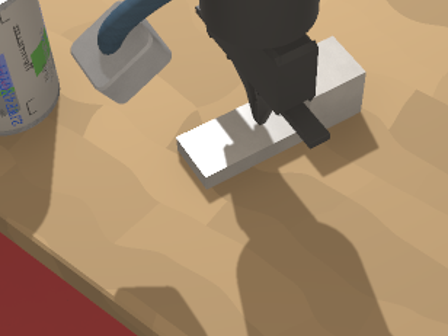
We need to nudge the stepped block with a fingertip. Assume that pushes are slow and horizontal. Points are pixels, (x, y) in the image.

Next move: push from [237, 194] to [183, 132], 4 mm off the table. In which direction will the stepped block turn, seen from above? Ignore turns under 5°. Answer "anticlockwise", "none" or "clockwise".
clockwise
